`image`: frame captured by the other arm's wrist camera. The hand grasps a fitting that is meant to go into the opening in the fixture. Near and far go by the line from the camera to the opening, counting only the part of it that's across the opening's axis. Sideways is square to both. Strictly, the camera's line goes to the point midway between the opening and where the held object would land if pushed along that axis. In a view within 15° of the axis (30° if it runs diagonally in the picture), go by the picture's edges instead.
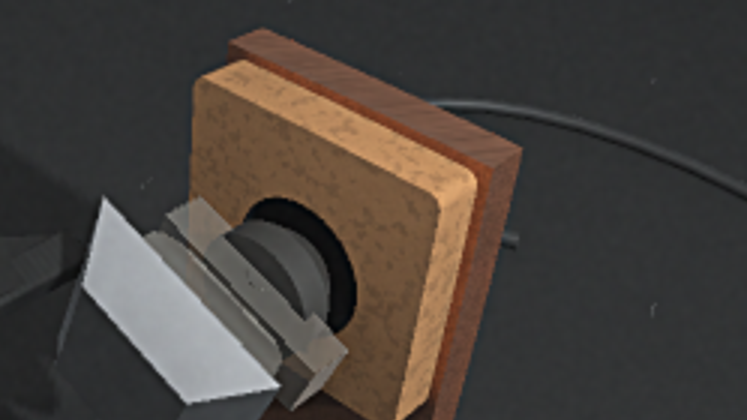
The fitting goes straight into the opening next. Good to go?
Not yet. Twist the fitting 20° anticlockwise, as seen from its back end. Then push it straight in.
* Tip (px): [294, 270]
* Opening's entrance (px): [296, 268]
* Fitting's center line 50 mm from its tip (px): [121, 380]
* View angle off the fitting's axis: 51°
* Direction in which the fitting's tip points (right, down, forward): [0.70, -0.41, 0.59]
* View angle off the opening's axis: 50°
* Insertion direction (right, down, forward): [0.70, -0.41, 0.59]
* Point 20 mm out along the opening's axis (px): [232, 309]
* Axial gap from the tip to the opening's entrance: 0.2 mm
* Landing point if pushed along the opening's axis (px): [294, 270]
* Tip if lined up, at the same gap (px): [295, 268]
